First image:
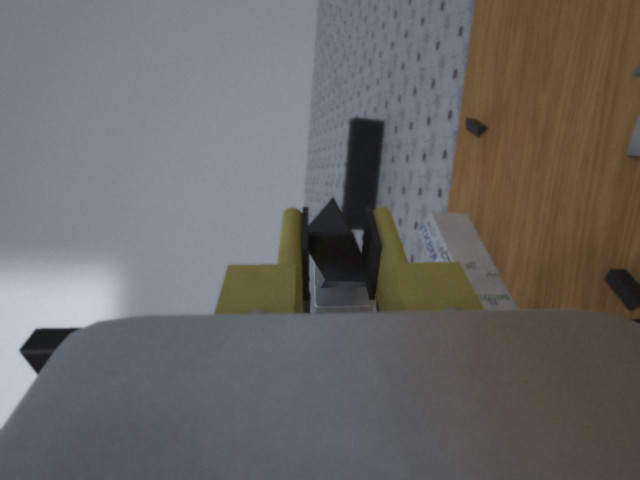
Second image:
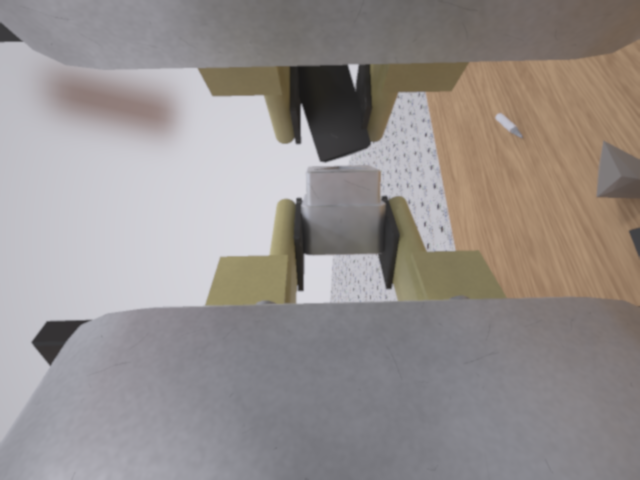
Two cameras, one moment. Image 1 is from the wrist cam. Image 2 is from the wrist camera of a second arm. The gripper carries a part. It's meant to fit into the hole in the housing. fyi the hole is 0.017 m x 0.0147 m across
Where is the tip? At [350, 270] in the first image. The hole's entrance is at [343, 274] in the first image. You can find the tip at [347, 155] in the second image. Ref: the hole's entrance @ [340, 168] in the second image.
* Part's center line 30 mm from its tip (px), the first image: [327, 220]
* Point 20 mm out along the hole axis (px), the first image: [348, 248]
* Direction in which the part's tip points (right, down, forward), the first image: [0.28, 0.53, 0.80]
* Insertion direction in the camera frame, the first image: [-0.01, 0.48, 0.88]
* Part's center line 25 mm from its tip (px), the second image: [322, 72]
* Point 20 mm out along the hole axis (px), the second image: [340, 98]
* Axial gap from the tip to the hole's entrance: 3.7 mm
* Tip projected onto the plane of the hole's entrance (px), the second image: [347, 167]
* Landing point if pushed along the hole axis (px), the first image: [349, 274]
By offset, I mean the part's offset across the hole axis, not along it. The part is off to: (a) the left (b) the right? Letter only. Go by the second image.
b
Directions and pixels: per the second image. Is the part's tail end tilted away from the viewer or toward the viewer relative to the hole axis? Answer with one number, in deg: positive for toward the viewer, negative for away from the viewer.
-4
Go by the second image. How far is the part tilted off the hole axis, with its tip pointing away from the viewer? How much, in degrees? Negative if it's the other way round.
-4
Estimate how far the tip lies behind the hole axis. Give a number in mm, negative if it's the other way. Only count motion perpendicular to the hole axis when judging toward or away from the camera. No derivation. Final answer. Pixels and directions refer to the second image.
-0.1
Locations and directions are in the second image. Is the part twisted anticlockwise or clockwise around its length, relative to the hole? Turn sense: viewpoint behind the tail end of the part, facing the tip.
Clockwise
